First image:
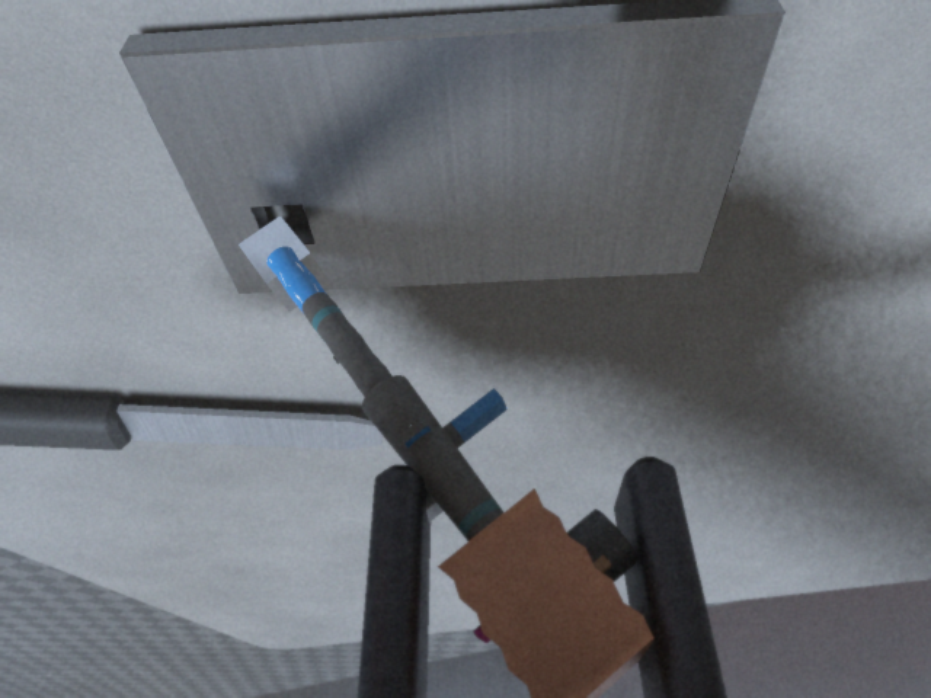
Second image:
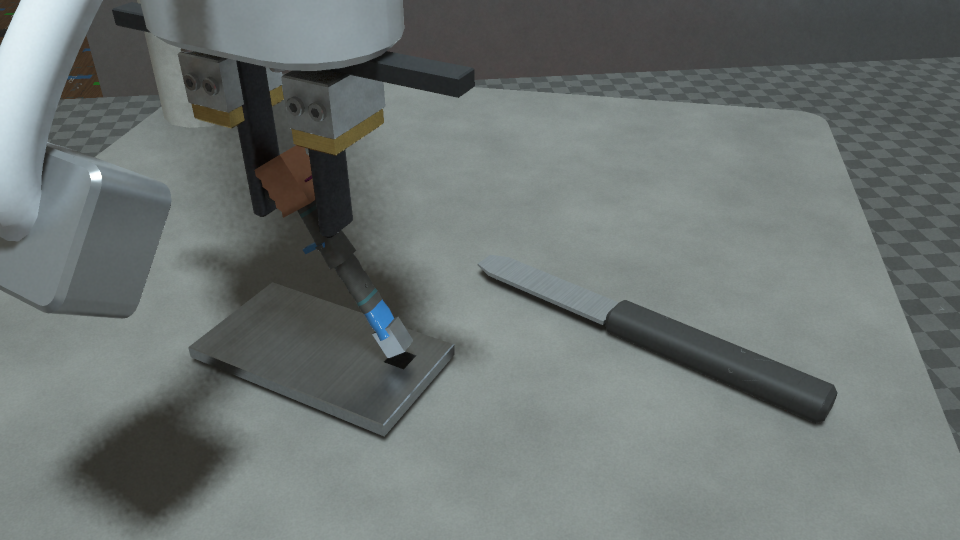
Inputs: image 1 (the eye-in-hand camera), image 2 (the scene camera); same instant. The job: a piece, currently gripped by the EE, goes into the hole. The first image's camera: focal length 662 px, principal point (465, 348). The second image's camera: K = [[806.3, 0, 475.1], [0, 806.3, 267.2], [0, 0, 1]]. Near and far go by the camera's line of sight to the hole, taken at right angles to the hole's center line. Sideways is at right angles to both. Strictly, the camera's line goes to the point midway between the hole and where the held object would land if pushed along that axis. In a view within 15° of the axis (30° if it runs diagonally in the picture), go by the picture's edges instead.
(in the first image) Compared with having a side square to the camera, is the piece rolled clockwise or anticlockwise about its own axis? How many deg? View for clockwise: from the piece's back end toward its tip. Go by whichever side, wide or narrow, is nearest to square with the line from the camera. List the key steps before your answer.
Across its tip, its midline runs from (249, 259) to (290, 231)
Square to the camera, that would run from (249, 259) to (290, 230)
So it's rolled about 1° clockwise
Answer: 1 degree clockwise
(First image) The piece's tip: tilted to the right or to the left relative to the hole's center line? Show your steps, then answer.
Tip at (270, 244)
50 mm back along its center line: (441, 468)
If it were straight, that would be at (199, 543)
The difference has a component of 214.5 px to the right
At about 8.27 px/mm, that's 214.5 / 8.27 = 25.9 mm
Its back end leans asin(25.9 / 50) = 31° that way, so its tip points to the left
Answer: Left
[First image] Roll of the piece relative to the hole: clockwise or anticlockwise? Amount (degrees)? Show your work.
Across its tip, its midline runs from (249, 259) to (290, 231)
Matched to the hole, that would run from (247, 255) to (292, 234)
So it's rolled about 11° anticlockwise
Answer: 11 degrees anticlockwise
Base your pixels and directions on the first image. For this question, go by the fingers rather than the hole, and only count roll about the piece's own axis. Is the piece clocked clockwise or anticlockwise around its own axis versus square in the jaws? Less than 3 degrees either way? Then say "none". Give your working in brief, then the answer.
Across its tip, its midline runs from (249, 259) to (290, 231)
Square in the fingers, that would run from (247, 255) to (292, 234)
So it's rolled about 12° anticlockwise
Answer: Anticlockwise
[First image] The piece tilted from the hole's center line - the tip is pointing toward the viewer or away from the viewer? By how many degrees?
16 degrees away
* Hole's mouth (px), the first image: (283, 226)
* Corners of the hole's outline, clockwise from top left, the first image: (250, 207), (302, 205), (314, 243), (265, 245)
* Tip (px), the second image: (400, 349)
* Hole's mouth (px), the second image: (400, 358)
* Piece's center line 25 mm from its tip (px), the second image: (364, 292)
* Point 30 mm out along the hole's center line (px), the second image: (395, 291)
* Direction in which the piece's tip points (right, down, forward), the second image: [0.50, 0.84, 0.23]
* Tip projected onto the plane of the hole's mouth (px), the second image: (401, 360)
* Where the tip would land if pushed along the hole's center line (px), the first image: (275, 223)
